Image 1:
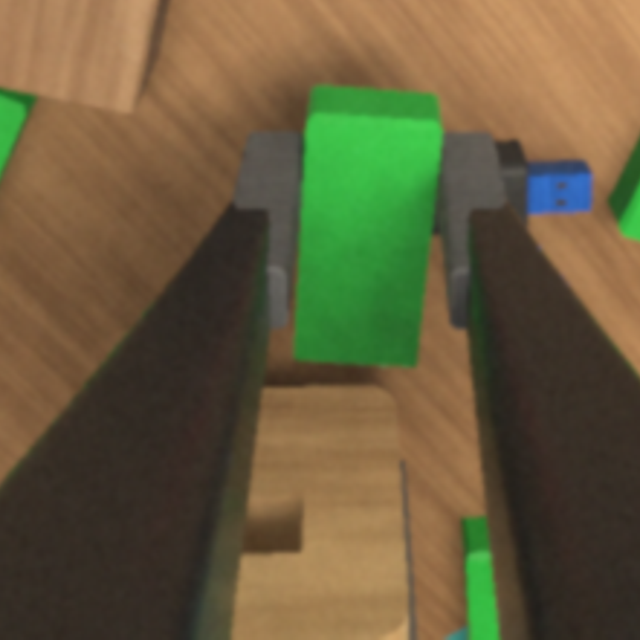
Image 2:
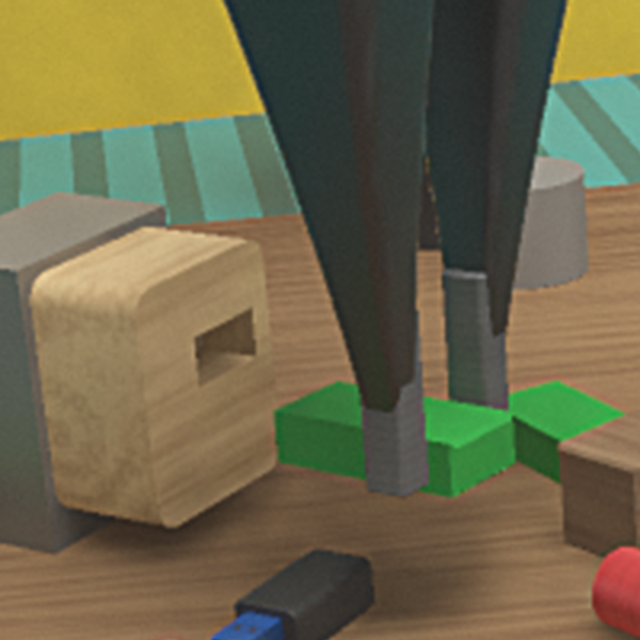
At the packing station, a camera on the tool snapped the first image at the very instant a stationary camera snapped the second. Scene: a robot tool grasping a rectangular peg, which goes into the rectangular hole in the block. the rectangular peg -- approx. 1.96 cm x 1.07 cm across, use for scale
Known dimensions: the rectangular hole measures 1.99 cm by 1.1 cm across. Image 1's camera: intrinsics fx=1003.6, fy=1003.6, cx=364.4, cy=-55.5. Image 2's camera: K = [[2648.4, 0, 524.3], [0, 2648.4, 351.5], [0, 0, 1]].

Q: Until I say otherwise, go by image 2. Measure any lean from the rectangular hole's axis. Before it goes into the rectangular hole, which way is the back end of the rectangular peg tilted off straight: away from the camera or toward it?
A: The back end is tilted 4.2° toward the camera.
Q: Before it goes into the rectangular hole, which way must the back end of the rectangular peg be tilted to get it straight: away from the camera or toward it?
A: The back end must be tilted 4.2° away from the camera.
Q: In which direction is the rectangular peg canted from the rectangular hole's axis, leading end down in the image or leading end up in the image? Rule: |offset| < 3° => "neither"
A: neither
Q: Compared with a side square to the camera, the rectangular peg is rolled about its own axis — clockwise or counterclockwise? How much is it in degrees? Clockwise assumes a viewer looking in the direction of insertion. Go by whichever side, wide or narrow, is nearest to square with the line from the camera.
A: 24.7° counterclockwise
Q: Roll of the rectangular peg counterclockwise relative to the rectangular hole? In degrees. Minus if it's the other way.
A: -1.7
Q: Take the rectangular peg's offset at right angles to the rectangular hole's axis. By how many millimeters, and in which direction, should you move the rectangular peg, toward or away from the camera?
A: 15.5 mm away from the camera
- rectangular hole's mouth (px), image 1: (244, 525)
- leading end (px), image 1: (355, 344)
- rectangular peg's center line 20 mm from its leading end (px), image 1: (364, 241)
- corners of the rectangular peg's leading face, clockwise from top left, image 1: (303, 323), (408, 329), (410, 367), (299, 360)
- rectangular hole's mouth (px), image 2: (225, 347)
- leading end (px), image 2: (304, 420)
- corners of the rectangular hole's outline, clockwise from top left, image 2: (193, 337), (251, 307), (257, 357), (199, 388)
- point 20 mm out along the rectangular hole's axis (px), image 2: (304, 359)
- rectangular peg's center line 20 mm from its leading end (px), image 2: (384, 435)
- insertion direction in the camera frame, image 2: [-0.85, -0.12, 0.50]
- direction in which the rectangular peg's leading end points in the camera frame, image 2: [-0.81, -0.13, 0.57]
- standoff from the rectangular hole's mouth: 33.1 mm
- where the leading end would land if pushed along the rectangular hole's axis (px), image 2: (170, 397)
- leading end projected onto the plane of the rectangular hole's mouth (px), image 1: (357, 501)
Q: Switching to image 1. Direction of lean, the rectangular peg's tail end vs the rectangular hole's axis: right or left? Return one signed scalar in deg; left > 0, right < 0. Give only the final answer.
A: -4.1
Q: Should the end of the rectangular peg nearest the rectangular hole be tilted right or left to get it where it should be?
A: right
